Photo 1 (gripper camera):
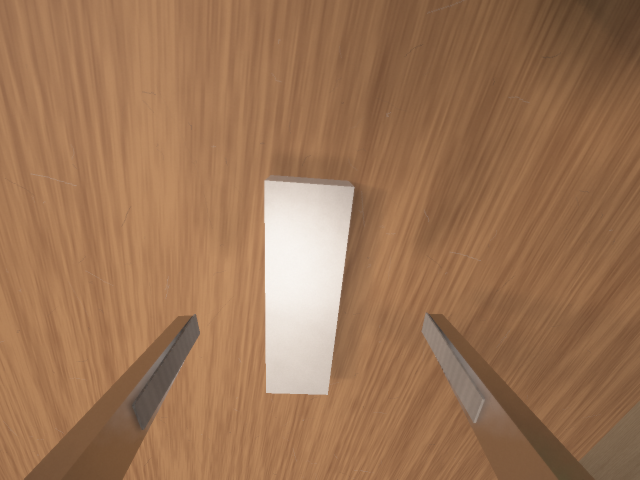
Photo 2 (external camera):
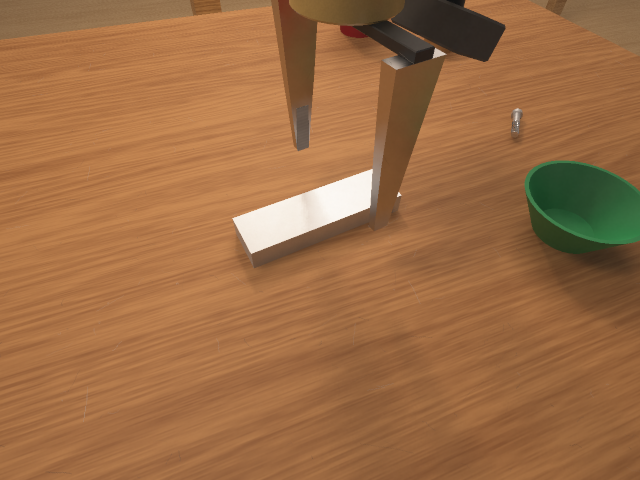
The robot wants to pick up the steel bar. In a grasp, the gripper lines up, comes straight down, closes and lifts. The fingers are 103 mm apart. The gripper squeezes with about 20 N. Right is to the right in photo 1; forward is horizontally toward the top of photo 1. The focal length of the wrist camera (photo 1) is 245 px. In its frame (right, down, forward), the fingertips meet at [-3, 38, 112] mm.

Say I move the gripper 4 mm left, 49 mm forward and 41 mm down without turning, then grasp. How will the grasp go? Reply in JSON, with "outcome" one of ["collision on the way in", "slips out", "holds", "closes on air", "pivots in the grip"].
{"outcome": "pivots in the grip"}

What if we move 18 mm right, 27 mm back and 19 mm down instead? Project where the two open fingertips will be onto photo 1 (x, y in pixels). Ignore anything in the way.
[253, 338] and [432, 336]

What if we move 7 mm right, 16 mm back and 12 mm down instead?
[228, 332] and [422, 330]
